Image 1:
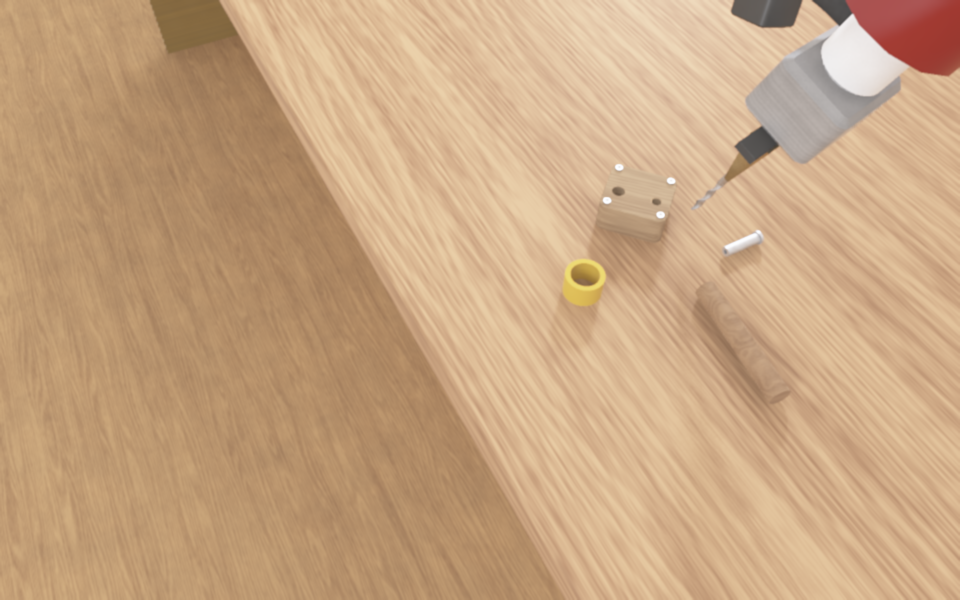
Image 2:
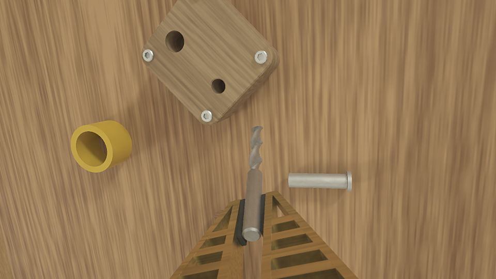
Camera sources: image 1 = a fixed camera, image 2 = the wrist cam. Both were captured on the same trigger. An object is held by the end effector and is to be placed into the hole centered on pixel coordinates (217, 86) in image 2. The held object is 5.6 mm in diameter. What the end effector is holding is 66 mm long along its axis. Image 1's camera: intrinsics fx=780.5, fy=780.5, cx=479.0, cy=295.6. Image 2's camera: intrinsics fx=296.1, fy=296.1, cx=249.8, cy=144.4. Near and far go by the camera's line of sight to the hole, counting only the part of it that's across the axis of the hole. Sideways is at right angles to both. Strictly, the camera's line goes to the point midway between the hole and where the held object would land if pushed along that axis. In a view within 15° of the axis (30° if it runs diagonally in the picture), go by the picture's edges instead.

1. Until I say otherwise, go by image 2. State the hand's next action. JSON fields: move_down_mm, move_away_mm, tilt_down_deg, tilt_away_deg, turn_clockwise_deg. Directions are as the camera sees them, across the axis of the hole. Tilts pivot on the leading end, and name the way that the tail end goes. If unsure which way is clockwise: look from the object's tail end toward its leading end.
{"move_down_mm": -25.4, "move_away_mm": 11.8, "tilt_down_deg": -20, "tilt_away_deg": 4, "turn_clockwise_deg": 0}
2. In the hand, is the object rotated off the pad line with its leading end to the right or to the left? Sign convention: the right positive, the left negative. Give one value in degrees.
0.0
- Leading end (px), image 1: (693, 208)
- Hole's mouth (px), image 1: (656, 201)
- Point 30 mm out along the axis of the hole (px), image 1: (664, 173)
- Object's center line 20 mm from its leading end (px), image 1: (708, 194)
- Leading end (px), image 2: (257, 128)
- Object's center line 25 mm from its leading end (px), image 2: (255, 157)
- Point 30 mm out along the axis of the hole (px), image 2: (191, 89)
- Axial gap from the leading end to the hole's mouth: 2.6 mm
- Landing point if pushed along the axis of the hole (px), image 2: (258, 127)
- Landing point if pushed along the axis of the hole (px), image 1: (692, 210)
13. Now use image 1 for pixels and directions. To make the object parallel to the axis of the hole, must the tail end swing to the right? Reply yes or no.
No
